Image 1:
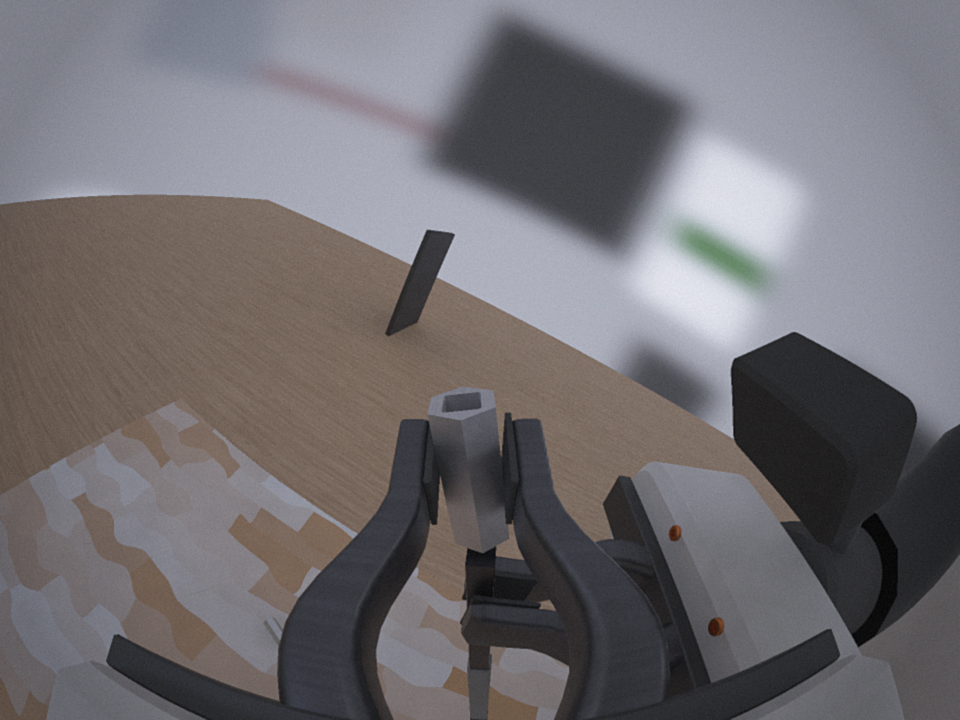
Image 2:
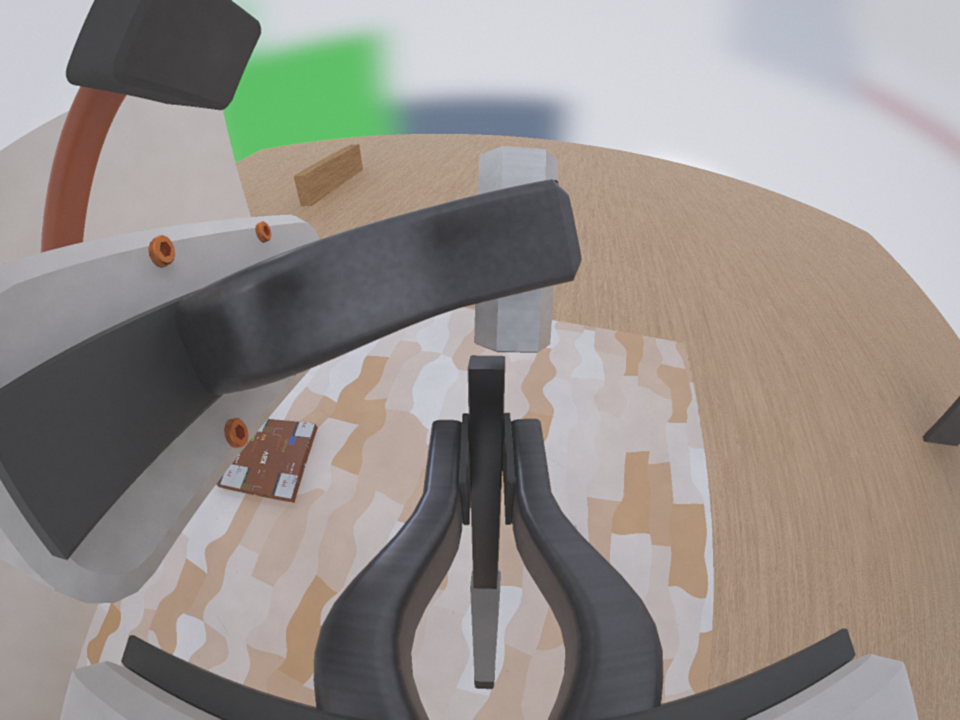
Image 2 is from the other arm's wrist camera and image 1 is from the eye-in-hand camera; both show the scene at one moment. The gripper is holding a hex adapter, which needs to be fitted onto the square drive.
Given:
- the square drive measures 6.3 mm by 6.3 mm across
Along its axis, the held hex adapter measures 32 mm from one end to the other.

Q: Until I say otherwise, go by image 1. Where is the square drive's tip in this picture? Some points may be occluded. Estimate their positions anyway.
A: (481, 555)
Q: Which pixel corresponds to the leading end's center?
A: (482, 531)
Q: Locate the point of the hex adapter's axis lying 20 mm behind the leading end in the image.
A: (470, 458)
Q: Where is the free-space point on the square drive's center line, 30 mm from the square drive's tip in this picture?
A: (482, 443)
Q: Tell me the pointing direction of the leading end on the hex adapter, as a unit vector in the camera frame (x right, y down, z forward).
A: [0.11, 0.93, 0.34]
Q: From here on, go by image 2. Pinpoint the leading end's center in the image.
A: (512, 345)
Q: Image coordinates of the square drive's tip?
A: (487, 361)
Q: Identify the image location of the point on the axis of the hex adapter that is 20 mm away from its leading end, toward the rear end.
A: (517, 226)
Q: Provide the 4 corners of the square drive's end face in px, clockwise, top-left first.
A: (470, 355), (505, 355), (505, 369), (467, 368)
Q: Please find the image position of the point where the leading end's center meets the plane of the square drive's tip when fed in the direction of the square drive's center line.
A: (512, 362)
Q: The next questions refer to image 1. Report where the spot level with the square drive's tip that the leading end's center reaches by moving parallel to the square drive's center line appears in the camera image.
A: (481, 540)
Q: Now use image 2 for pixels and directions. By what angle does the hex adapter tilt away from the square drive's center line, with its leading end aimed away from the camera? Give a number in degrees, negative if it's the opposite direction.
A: -7
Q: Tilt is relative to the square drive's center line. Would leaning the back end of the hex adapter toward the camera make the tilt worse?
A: No
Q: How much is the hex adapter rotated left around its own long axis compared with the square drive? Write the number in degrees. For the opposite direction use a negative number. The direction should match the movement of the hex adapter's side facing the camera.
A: -6
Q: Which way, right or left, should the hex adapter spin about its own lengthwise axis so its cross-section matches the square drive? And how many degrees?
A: 6° left
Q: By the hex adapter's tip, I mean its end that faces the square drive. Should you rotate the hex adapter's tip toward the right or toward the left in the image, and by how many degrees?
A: Toward the right, 2°
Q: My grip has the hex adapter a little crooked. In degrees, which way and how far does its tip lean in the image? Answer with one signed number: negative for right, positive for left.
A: 2°
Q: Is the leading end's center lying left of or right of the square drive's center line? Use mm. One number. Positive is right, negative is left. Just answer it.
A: +4.4
